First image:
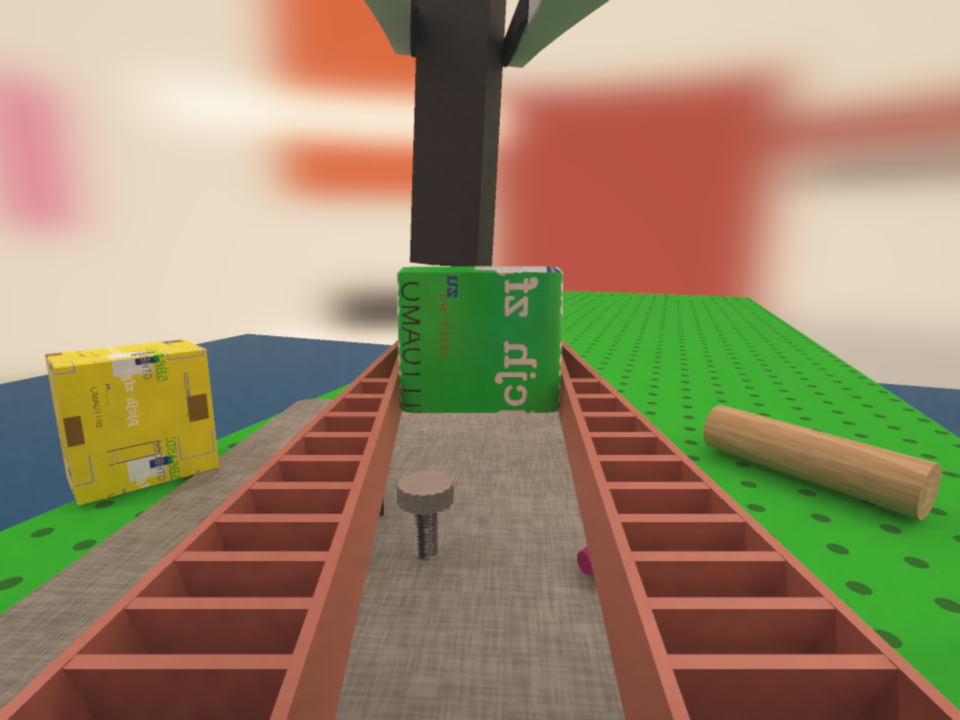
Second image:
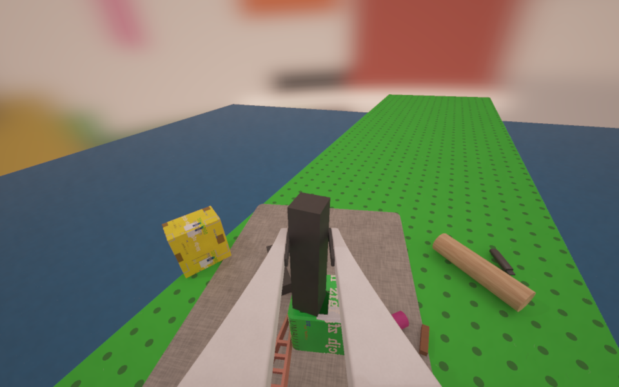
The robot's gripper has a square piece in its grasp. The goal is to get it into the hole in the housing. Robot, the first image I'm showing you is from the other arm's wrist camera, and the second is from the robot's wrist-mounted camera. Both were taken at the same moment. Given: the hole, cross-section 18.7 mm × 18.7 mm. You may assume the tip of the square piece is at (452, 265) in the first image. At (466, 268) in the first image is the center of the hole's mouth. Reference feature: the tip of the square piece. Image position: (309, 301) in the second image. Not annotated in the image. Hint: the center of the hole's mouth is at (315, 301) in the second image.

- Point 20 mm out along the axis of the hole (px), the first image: (466, 190)
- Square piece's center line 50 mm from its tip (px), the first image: (461, 62)
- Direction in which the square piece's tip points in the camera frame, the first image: [-0.05, 0.99, 0.15]
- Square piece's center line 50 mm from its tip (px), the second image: (309, 244)
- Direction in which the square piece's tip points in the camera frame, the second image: [0.00, 0.88, 0.48]
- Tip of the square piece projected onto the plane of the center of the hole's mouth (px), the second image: (309, 302)
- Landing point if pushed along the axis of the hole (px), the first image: (452, 268)
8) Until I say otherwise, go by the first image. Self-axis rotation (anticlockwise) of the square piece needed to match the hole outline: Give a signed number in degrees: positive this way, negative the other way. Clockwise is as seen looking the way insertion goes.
13
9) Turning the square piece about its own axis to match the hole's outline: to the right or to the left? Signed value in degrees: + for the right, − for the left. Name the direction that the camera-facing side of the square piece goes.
13
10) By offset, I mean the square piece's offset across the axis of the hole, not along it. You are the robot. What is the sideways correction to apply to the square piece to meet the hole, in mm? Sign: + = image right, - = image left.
+4 mm
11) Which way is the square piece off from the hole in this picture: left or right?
left
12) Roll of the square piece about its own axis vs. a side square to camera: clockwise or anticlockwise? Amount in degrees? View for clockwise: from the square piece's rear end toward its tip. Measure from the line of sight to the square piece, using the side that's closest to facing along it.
Clockwise, 16°
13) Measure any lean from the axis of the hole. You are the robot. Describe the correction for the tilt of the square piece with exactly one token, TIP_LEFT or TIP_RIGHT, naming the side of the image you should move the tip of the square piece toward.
TIP_RIGHT
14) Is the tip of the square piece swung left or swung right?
It's swung left.
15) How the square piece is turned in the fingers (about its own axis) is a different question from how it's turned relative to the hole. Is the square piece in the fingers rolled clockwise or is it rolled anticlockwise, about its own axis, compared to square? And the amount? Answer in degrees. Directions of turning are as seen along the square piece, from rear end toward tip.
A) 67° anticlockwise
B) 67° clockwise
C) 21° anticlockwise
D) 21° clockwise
D
